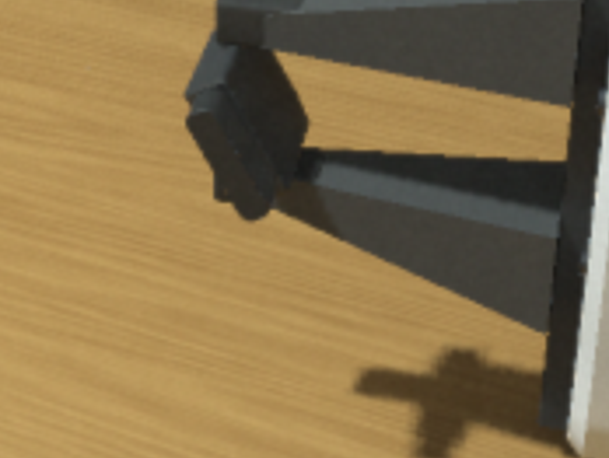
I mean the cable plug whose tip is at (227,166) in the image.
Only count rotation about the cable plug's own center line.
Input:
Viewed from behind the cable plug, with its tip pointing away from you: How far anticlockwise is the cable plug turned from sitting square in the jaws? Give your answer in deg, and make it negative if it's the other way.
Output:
-29.6
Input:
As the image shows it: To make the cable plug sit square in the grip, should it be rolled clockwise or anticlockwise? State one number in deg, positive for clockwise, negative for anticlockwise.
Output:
29.6
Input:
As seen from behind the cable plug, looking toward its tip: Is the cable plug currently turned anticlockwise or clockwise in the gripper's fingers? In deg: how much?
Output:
29.6° clockwise
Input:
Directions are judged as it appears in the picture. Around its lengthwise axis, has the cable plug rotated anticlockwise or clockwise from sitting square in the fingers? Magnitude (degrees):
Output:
29.6° anticlockwise
